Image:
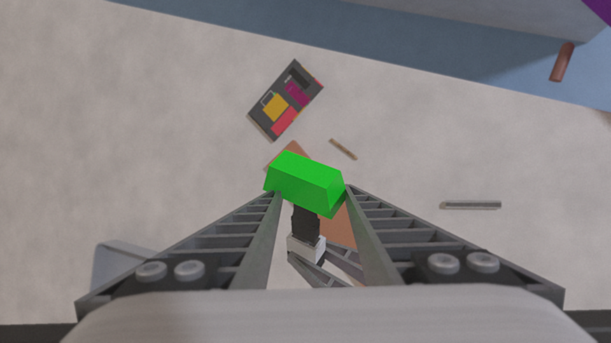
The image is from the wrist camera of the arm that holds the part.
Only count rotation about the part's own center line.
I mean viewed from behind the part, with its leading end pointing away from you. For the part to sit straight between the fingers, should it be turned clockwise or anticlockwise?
anticlockwise

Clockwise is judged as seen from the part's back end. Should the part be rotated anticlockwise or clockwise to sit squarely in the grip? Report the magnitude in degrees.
anticlockwise, 31 deg

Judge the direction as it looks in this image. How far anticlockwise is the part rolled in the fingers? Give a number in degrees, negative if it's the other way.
-31

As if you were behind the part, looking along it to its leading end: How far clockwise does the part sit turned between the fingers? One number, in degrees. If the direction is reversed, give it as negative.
31
